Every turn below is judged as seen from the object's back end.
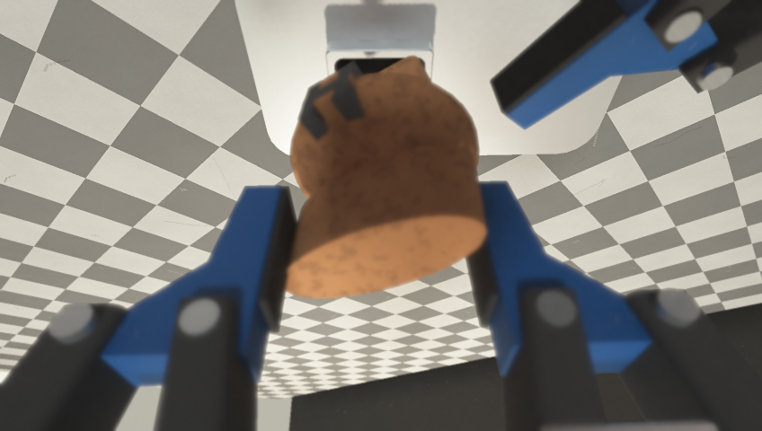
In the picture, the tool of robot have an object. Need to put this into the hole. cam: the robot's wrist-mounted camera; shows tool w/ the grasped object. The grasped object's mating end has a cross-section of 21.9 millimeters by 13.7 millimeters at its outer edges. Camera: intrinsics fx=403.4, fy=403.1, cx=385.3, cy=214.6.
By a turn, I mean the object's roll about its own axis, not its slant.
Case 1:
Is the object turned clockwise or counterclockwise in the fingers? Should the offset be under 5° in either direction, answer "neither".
Counterclockwise

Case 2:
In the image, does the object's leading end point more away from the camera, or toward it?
Away
